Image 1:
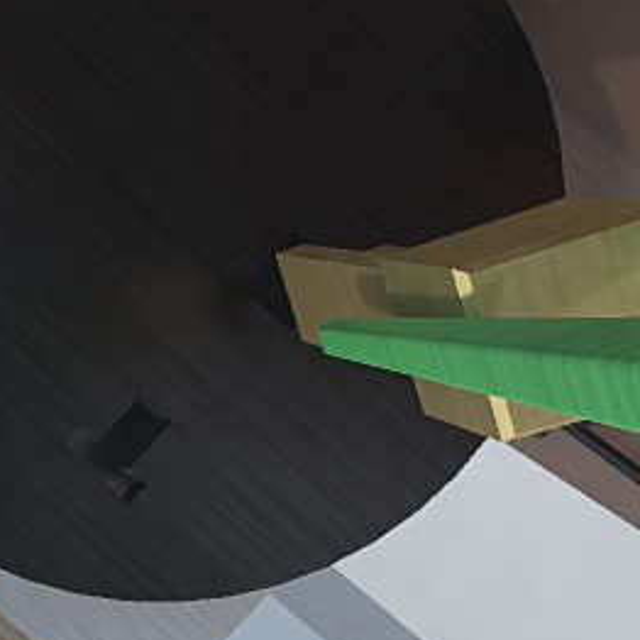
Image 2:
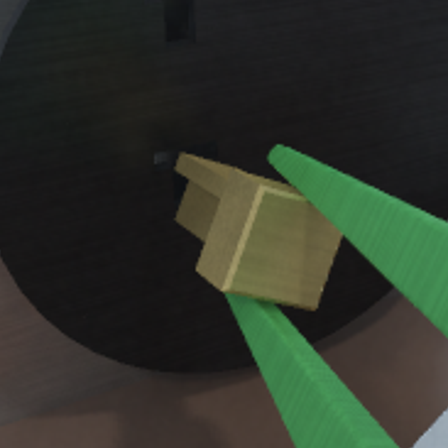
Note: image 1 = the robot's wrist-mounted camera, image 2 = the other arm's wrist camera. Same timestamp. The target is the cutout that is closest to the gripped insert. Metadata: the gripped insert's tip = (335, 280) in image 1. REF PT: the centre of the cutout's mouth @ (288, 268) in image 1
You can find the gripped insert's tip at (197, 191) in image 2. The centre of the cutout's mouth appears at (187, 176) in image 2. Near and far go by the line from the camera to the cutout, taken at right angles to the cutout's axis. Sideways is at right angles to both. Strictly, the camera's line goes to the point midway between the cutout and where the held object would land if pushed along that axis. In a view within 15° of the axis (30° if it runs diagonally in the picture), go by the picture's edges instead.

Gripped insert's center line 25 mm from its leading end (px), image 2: (236, 216)
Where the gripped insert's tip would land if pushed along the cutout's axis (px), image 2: (179, 171)
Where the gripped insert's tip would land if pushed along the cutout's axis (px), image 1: (289, 283)

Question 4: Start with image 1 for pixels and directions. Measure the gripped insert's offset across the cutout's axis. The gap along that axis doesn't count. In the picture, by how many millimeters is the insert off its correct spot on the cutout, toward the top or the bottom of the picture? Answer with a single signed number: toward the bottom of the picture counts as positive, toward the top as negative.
+3 mm

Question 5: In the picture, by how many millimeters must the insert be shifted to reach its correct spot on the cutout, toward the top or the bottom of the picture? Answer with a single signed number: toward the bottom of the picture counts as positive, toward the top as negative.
-3 mm
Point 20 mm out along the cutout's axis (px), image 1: (363, 262)
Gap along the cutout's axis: 13 mm

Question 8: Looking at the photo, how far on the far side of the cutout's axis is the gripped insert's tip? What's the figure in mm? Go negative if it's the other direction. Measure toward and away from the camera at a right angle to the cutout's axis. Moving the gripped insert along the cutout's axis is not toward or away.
0

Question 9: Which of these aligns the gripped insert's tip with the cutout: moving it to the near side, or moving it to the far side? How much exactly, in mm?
0 mm

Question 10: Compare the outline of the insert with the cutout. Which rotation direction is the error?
Clockwise

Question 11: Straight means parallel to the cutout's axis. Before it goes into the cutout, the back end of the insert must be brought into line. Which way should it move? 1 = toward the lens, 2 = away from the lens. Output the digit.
2

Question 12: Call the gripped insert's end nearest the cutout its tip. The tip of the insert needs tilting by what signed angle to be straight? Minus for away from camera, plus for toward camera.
+7°

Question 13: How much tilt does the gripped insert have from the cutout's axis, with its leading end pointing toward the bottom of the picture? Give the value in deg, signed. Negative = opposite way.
-8

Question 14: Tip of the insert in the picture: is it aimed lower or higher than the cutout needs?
higher
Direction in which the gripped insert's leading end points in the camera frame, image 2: [-0.55, -0.16, 0.82]
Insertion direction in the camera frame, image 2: [-0.56, -0.34, 0.76]
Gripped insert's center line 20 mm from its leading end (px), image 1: (407, 293)
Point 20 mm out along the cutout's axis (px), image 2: (217, 207)
